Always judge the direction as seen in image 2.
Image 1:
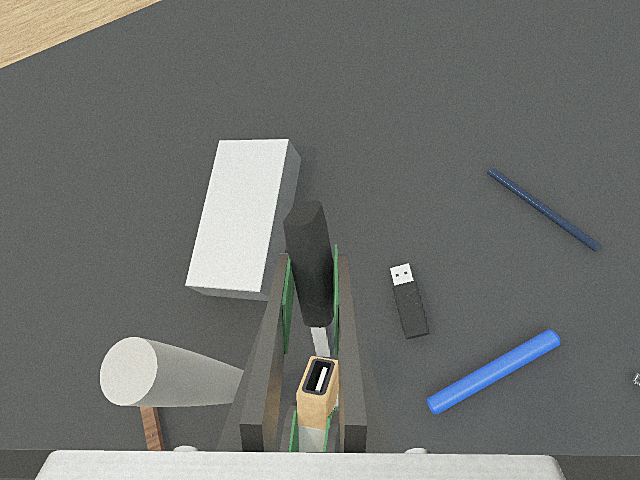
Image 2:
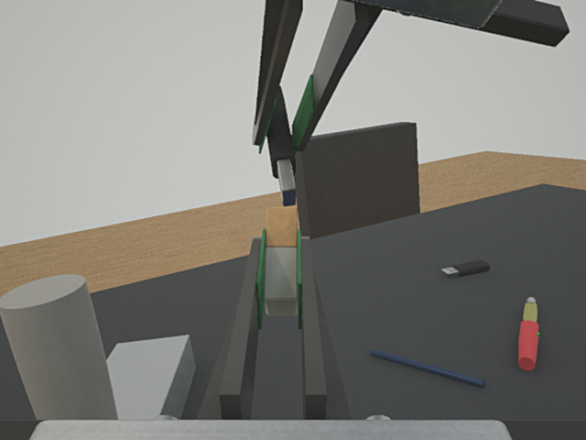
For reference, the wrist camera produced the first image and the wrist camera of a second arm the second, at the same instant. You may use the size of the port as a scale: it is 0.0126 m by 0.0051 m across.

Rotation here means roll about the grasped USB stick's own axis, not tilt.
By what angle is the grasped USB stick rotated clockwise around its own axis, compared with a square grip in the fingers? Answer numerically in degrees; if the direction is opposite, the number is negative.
-14.1
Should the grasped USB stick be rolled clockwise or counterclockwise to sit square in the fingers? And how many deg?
clockwise, 14.1 deg
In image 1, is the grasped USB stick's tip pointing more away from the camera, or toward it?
away
